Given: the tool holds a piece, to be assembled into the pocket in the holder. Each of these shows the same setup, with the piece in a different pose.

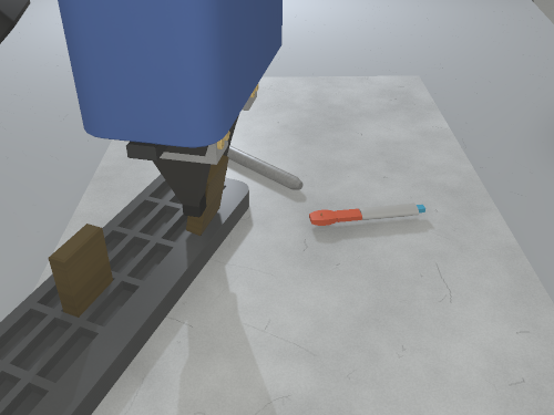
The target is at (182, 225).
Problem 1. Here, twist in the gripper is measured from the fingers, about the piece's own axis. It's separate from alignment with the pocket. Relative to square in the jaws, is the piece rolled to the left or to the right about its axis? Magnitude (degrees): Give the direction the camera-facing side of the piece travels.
Left, 6°
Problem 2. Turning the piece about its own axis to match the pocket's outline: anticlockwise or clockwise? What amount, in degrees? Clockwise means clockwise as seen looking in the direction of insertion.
Clockwise, 4°
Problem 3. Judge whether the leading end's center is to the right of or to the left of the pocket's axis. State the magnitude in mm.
Right, 11.6 mm
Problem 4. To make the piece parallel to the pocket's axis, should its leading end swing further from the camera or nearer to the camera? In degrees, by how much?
Nearer, 7°
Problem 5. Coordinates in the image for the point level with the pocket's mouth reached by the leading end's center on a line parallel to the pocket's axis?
(203, 221)
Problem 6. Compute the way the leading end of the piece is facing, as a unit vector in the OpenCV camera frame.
[-0.16, 0.77, 0.62]
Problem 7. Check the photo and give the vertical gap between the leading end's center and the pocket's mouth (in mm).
1.2 mm

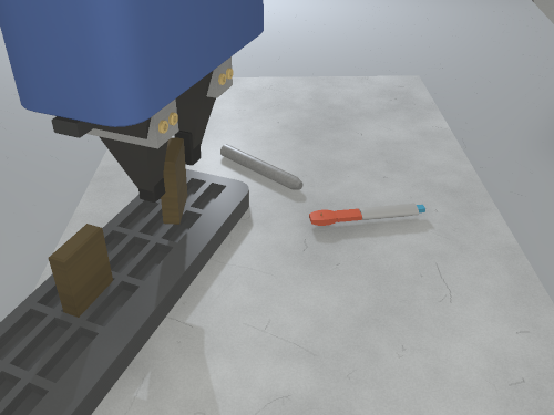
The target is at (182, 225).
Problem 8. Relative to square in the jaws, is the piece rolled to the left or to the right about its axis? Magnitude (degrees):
Right, 20°
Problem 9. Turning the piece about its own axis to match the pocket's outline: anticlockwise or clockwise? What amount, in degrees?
Clockwise, 20°
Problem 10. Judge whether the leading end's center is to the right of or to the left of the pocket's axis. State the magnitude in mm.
Left, 2.4 mm
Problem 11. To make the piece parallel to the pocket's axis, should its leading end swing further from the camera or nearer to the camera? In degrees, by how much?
0°
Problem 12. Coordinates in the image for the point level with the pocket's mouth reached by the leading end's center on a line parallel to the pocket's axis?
(177, 225)
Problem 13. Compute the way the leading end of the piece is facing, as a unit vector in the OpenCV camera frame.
[0.00, 0.84, 0.54]
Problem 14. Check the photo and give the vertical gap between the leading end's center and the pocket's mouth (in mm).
9.9 mm

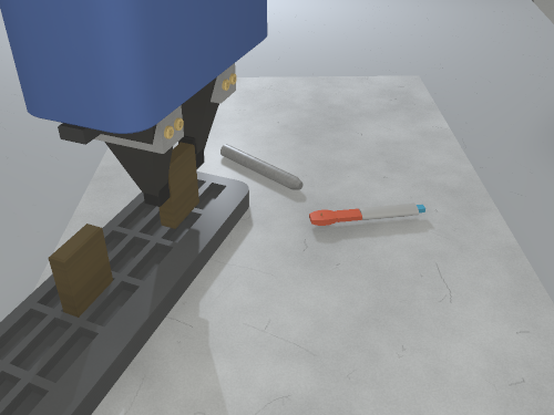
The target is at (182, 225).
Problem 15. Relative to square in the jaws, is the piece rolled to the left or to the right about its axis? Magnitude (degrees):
0°
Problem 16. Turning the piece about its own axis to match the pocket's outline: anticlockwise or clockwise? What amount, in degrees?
0°
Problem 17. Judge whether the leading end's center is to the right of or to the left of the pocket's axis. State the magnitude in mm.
0.0 mm
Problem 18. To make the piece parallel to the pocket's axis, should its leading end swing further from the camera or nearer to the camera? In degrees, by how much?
0°
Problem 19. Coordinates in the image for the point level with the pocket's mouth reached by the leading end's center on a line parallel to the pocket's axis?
(182, 225)
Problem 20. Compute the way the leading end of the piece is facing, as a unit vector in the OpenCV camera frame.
[0.03, 0.84, 0.54]
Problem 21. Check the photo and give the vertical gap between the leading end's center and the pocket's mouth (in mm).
7.4 mm

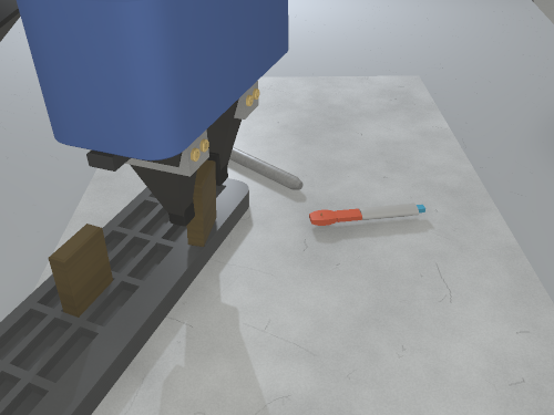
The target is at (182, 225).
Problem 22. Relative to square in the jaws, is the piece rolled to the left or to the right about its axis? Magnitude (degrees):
Right, 13°
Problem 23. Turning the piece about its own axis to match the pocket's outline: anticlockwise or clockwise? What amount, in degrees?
Clockwise, 13°
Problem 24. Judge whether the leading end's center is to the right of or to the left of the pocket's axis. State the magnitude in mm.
Right, 10.6 mm
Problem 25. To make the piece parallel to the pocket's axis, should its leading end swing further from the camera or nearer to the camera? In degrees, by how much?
0°
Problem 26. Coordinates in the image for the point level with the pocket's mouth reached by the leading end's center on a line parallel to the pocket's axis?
(202, 232)
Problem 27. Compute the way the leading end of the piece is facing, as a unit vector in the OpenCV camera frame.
[-0.01, 0.84, 0.54]
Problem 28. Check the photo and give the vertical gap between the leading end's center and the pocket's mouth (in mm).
0.5 mm

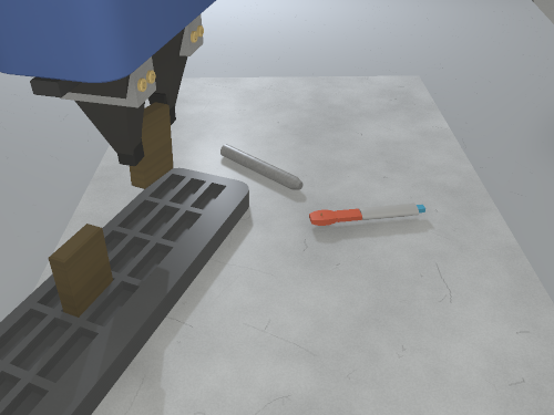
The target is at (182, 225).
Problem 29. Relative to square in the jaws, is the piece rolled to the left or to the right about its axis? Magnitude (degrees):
Left, 9°
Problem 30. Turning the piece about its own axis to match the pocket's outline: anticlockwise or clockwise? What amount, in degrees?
Anticlockwise, 2°
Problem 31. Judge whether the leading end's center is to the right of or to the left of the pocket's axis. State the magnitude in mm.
Left, 12.1 mm
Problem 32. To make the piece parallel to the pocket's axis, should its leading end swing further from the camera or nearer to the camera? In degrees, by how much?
Further, 3°
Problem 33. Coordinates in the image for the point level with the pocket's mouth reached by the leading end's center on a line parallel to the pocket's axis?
(159, 219)
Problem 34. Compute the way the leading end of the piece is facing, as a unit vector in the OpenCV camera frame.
[0.01, 0.87, 0.49]
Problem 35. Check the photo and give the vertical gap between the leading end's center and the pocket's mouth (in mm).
27.3 mm

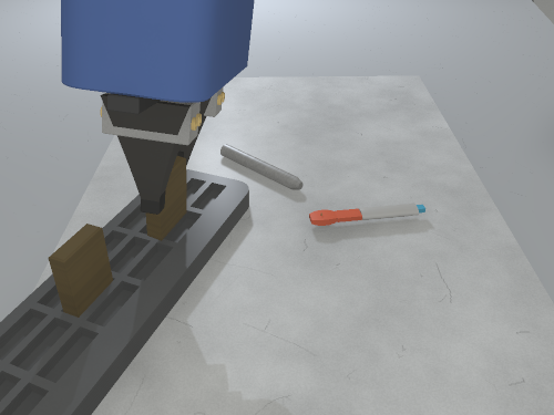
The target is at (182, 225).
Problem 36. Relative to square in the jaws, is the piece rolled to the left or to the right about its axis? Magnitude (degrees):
Left, 15°
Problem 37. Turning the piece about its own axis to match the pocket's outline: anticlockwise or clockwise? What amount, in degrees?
Anticlockwise, 1°
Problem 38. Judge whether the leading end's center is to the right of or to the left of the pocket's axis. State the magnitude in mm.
Left, 7.6 mm
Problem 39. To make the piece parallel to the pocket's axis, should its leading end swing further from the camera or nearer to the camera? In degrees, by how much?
Nearer, 6°
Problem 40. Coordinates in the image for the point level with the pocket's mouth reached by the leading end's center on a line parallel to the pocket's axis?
(168, 230)
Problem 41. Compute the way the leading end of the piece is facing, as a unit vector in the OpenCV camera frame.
[-0.05, 0.79, 0.61]
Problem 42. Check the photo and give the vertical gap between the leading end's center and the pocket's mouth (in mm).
3.9 mm

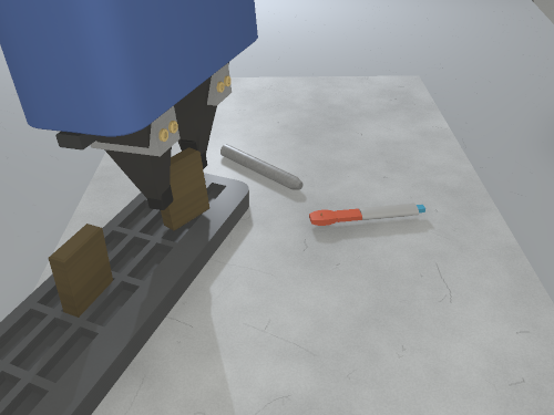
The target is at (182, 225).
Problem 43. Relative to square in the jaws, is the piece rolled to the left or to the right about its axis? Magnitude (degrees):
Left, 20°
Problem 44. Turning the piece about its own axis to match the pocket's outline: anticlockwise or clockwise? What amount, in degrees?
Anticlockwise, 20°
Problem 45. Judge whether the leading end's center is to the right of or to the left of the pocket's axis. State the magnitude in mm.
Right, 3.3 mm
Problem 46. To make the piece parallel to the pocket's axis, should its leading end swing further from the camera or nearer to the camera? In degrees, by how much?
Further, 2°
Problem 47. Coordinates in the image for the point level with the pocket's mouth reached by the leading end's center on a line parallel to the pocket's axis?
(187, 220)
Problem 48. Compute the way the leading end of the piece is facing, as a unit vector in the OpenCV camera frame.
[0.12, 0.85, 0.51]
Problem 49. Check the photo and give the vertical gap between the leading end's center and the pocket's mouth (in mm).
1.7 mm

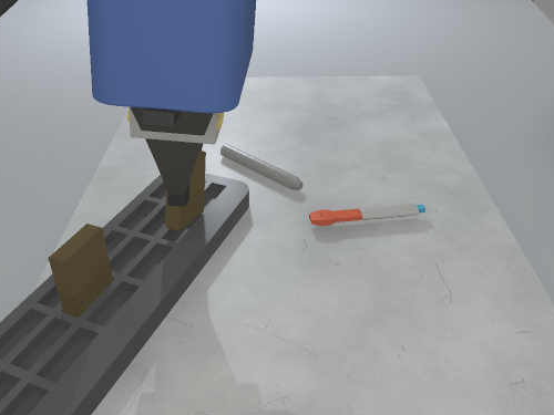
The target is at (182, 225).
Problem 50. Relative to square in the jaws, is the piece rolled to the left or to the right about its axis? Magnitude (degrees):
Left, 21°
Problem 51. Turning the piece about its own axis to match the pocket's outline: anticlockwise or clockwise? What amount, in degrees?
Anticlockwise, 1°
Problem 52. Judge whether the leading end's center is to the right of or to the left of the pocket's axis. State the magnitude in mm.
Right, 1.9 mm
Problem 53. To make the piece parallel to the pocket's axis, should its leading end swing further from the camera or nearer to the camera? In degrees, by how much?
Further, 6°
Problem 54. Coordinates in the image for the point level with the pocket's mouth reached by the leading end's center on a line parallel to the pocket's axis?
(185, 223)
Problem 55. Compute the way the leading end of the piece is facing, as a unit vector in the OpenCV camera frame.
[-0.06, 0.90, 0.43]
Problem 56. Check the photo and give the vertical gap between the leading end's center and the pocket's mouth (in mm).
2.1 mm
